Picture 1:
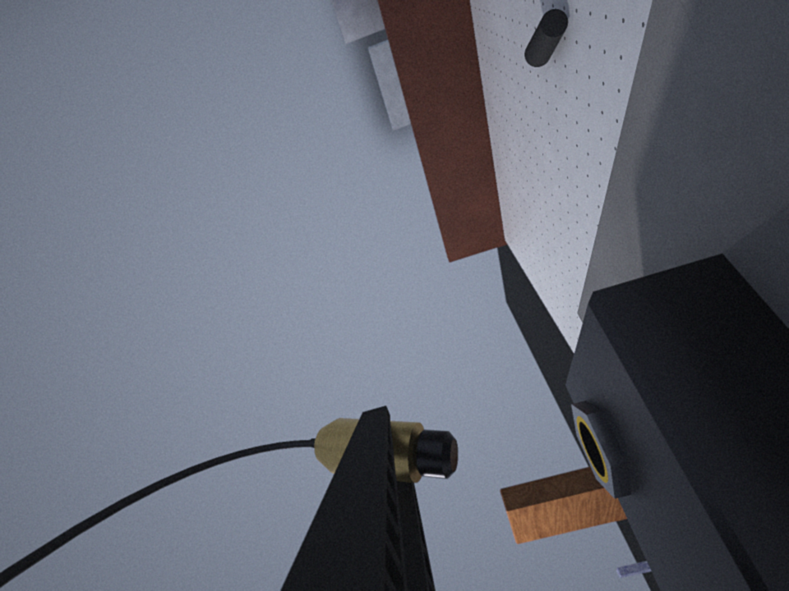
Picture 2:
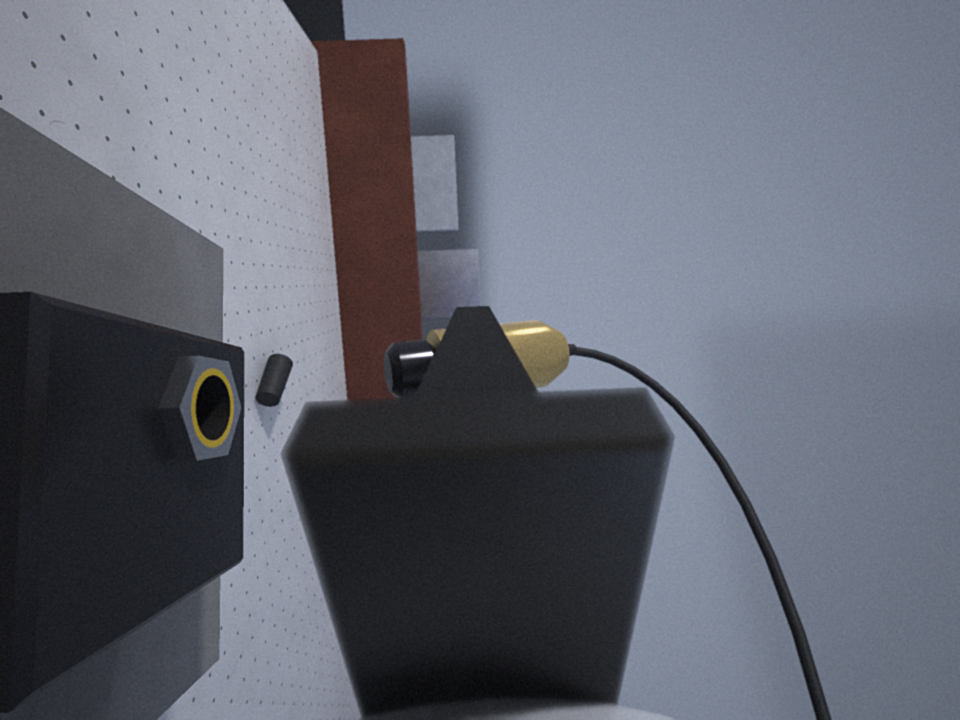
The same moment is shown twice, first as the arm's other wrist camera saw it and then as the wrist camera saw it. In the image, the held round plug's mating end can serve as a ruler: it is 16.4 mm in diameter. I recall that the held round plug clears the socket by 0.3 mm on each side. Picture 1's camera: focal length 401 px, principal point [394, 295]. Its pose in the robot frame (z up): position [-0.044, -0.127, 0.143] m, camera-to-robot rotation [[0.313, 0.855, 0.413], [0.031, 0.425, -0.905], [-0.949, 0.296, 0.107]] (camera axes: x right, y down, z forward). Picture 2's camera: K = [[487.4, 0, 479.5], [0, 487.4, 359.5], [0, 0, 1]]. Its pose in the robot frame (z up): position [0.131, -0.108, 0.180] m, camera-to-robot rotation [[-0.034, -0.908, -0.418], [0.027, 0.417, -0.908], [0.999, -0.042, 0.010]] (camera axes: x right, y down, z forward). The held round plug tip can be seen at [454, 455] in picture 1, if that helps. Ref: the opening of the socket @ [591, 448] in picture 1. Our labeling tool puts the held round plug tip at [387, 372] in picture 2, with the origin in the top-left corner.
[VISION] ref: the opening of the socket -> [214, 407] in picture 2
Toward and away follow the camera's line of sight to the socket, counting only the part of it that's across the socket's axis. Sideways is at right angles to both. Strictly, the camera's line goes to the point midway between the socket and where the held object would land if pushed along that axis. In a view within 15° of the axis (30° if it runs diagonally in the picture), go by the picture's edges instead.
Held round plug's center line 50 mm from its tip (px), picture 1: [334, 444]
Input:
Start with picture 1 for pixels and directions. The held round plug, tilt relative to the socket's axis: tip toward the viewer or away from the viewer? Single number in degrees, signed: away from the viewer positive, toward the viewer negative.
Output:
-10
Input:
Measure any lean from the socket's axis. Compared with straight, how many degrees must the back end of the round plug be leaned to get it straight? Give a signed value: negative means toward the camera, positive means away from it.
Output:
-10°
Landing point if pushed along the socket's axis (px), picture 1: [574, 423]
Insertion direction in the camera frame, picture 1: [0.95, -0.30, -0.11]
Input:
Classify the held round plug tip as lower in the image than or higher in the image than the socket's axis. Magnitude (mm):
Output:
Higher, 9 mm
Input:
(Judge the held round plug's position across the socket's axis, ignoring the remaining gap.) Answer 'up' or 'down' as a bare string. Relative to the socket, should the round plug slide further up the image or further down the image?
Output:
down
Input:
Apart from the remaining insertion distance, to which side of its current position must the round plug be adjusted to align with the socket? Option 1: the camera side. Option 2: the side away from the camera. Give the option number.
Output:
1
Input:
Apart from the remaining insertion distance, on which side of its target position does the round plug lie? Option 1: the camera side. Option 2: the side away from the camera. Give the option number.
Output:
2
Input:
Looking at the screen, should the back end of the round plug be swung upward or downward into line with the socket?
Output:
downward
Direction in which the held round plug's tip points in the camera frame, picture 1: [0.92, -0.07, -0.38]
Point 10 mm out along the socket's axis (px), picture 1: [560, 456]
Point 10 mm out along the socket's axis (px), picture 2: [252, 406]
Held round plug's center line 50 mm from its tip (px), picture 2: [543, 353]
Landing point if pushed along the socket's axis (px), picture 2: [233, 378]
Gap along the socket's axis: 43 mm
